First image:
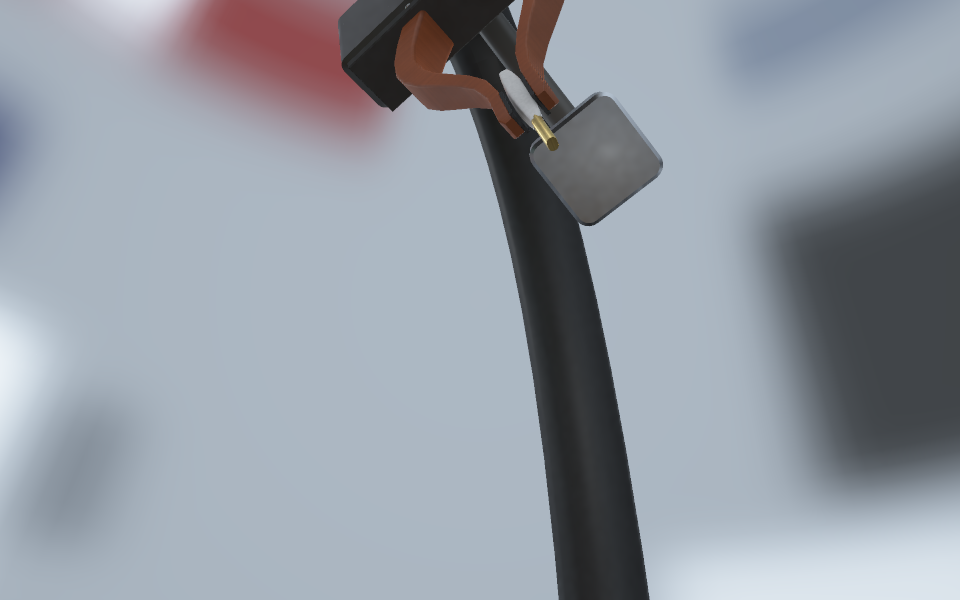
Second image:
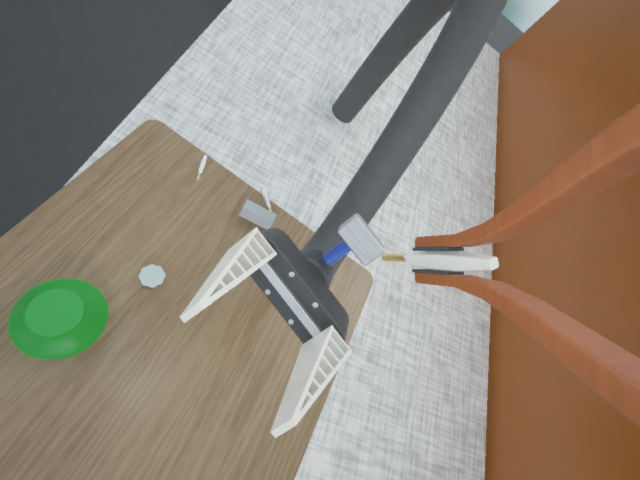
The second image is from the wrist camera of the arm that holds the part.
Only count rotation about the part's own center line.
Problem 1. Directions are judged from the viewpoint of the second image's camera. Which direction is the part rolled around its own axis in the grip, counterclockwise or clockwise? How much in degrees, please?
counterclockwise, 16.9°
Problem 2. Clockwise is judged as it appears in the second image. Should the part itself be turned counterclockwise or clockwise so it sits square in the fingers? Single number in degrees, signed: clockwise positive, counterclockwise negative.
16.9
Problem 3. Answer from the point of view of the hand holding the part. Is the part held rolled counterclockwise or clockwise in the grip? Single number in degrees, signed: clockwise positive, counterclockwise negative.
-16.9
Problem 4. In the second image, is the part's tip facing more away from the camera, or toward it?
away
